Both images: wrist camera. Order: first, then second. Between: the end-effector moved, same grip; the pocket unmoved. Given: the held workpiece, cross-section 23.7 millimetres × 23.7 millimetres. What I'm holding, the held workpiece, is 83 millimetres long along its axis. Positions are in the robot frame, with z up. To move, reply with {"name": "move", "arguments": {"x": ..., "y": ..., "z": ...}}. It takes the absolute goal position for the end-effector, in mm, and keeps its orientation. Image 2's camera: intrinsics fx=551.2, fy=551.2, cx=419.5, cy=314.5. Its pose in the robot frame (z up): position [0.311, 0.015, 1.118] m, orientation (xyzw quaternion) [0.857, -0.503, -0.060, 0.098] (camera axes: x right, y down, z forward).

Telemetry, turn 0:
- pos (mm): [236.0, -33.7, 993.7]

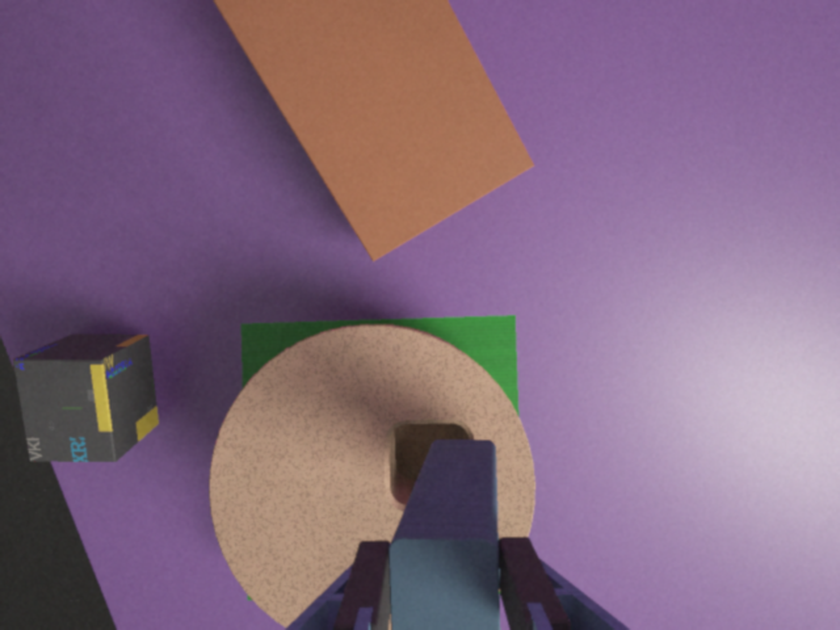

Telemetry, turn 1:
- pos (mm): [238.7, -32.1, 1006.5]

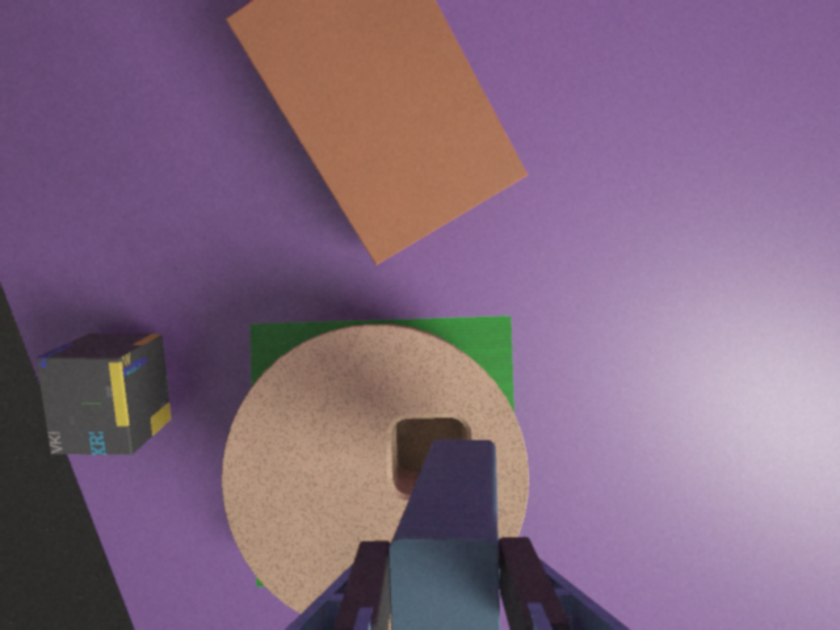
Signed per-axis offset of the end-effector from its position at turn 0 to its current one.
[2.7, 1.6, 12.8]

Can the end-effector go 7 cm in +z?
{"name": "move", "arguments": {"x": 238.7, "y": -32.1, "z": 1076.5}}
